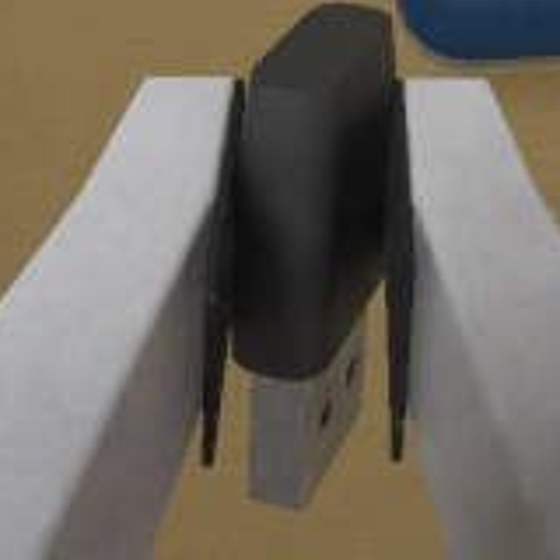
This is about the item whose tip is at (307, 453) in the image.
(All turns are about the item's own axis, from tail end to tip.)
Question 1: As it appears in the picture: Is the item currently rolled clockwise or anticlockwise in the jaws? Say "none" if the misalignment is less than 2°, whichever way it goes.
clockwise
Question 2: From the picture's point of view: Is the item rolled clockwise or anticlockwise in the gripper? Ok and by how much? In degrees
clockwise, 21°
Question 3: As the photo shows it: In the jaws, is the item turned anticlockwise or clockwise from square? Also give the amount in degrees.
clockwise, 21°
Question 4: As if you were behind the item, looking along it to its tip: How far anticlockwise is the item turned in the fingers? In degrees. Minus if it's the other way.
-21
